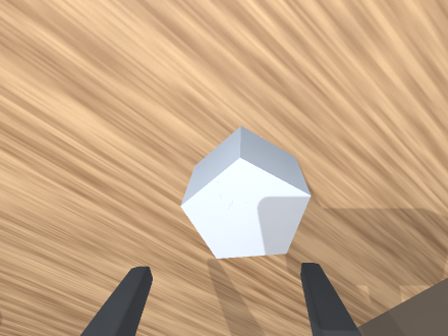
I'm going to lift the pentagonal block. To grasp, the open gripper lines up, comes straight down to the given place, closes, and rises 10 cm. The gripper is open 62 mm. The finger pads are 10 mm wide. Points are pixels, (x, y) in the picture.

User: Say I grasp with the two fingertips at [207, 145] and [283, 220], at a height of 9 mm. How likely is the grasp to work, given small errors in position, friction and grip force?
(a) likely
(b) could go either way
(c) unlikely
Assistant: a
